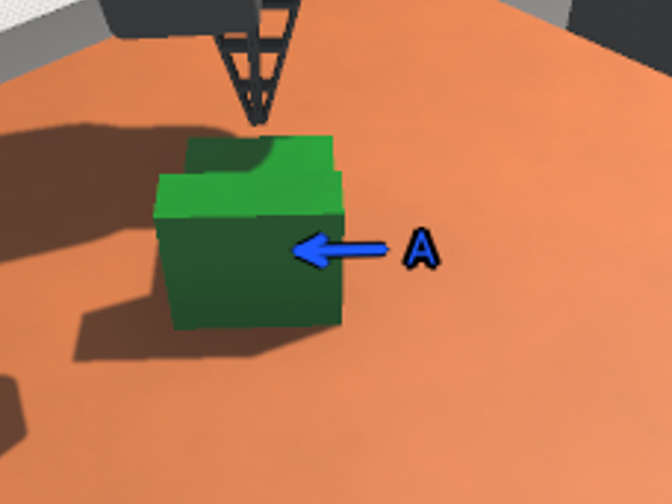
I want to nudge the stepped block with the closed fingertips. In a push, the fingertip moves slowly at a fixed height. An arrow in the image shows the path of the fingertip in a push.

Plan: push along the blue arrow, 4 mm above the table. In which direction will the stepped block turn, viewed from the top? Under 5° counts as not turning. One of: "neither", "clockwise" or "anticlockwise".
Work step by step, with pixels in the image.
The push goes from (382, 249) to (299, 251).
In the image, it goes mostly left.
The center of mass is at (257, 227). Projected to the push's height, it's at (259, 253).
The push's line passes through the center of mass.
Pushing left, through the center of mass, slides it with almost no turn.
Answer: neither
